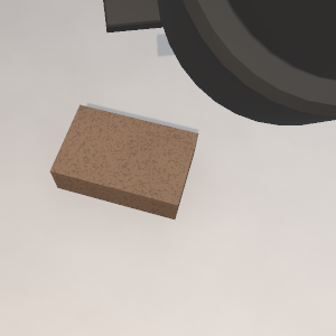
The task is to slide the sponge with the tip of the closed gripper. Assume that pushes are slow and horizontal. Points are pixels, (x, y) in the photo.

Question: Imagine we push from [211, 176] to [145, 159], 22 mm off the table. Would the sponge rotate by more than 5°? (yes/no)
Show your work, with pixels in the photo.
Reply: In the photo, it goes mostly left.
The center of mass is at [126, 161]. Projected to the push's height, it's at [126, 155].
The push's line passes through the center of mass.
Pushing left, through the center of mass, slides it with almost no turn.
Answer: no
